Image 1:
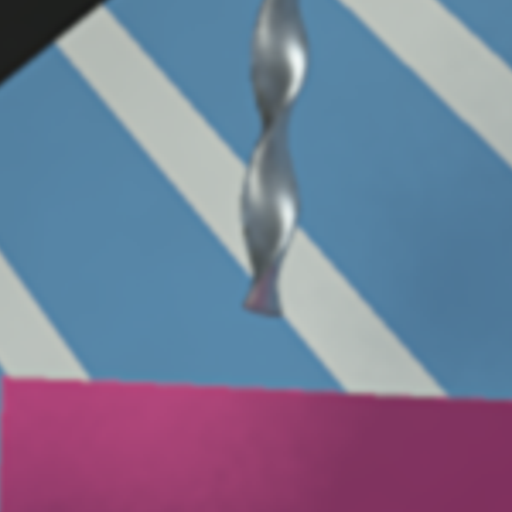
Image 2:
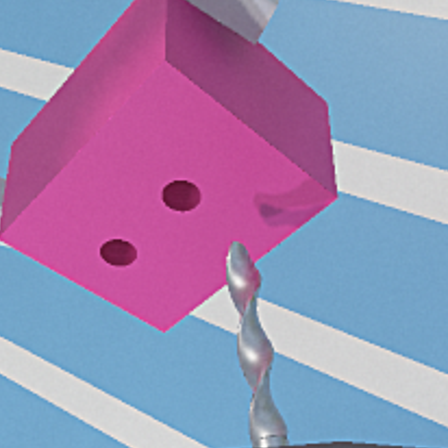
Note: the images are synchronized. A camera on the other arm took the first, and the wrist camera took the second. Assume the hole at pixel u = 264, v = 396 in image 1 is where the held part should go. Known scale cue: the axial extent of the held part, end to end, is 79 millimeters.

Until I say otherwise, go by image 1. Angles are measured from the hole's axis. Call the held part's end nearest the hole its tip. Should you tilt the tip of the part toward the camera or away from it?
away
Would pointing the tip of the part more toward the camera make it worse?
Yes
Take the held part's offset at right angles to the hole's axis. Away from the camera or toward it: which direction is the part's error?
Away from the camera.
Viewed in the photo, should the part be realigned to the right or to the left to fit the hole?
Right
